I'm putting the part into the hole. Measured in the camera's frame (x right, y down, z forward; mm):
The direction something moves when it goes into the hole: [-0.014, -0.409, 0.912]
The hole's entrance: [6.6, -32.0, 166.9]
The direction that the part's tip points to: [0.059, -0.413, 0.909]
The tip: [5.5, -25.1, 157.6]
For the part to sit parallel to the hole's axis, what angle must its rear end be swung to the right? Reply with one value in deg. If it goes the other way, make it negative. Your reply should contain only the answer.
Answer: 4

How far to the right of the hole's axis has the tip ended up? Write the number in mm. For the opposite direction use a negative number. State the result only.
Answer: -1

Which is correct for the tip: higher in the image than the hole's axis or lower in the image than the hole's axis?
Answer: Lower
